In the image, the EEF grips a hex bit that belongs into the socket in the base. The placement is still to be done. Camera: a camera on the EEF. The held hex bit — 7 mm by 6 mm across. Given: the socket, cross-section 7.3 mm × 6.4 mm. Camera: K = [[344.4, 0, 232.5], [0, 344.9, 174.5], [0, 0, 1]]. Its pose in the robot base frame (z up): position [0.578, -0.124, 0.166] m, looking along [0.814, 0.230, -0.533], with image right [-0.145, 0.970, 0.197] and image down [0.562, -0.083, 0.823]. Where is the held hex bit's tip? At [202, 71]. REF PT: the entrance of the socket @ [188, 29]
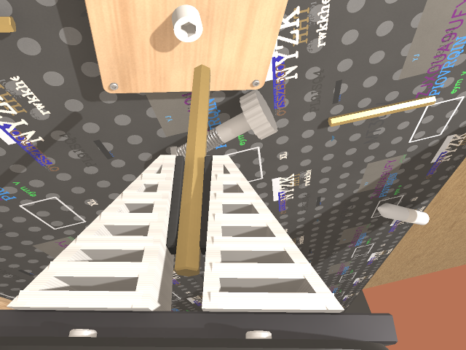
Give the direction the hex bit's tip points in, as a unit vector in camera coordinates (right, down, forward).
[0.00, -0.83, 0.56]
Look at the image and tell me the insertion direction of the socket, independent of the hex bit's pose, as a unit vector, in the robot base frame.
[0.00, 0.00, -1.00]
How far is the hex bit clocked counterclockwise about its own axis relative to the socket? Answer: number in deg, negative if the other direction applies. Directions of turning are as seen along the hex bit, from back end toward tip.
8.4
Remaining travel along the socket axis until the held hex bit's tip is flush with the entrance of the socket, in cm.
2.9 cm
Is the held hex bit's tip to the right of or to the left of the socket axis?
Right
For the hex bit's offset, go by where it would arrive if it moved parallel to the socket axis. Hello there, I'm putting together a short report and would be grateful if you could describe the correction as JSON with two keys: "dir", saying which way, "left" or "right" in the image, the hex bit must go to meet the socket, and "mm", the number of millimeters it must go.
{"dir": "left", "mm": 2}
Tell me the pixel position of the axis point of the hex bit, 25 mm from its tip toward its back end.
[198, 119]
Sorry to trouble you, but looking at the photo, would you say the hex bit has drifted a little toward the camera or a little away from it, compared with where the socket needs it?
toward
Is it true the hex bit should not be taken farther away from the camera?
No
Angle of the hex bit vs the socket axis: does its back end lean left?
Yes
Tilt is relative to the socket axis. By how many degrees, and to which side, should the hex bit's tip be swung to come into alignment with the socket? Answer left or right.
11.2 degrees, left
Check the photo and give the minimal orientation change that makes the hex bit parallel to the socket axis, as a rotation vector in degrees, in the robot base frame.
[-11, 0, 0]
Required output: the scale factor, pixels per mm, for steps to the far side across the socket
2.1
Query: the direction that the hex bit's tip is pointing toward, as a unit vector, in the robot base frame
[0.00, 0.20, -0.98]
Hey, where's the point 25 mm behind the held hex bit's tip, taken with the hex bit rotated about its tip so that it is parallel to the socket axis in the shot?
[213, 119]
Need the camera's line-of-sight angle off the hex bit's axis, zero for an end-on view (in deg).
39.1
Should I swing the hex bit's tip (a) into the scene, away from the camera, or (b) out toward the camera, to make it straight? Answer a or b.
b
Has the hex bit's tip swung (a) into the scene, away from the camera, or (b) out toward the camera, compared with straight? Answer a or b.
a
